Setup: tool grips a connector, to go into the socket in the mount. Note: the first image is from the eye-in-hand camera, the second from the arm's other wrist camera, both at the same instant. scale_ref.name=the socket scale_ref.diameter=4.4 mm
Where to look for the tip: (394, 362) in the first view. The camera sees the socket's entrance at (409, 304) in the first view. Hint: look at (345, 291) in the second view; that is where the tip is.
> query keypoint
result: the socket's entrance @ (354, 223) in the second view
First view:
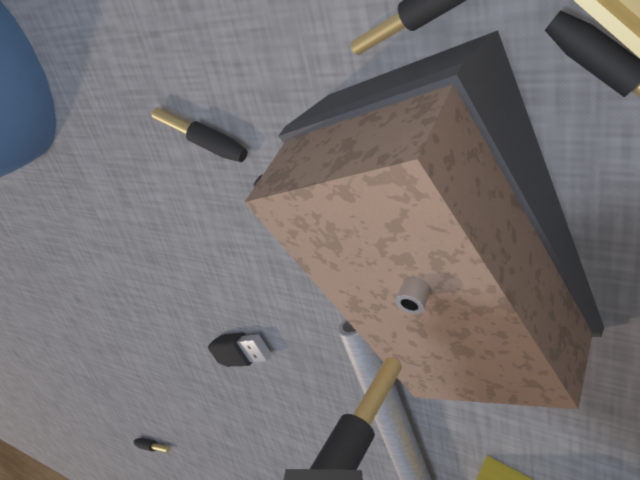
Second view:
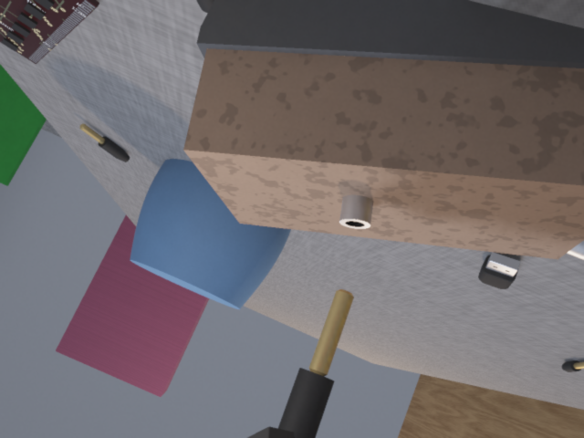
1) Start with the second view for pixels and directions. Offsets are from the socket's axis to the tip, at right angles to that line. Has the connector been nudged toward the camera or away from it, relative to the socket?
Toward it
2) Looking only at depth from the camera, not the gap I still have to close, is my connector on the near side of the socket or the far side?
It's on the near side.
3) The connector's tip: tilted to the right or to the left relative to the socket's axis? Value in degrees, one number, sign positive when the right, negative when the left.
12
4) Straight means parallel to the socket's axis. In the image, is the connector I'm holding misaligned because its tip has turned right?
Yes
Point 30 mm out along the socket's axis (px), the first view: (362, 420)
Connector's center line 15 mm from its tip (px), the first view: (364, 415)
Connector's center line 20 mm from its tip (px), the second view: (313, 383)
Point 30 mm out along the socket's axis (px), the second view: (337, 360)
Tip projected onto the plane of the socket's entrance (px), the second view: (355, 221)
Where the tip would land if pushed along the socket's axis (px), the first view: (417, 304)
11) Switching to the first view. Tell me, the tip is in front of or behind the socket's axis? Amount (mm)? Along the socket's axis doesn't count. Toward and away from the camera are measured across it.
In front, 1.3 mm
